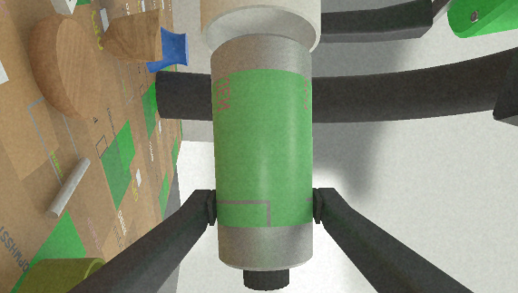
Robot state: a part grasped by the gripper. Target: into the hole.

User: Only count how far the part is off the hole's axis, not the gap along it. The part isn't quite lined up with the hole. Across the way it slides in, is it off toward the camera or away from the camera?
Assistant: toward

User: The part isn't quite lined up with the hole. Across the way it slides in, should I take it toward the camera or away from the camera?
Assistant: away

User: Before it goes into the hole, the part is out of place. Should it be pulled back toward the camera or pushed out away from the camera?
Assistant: Pushed out
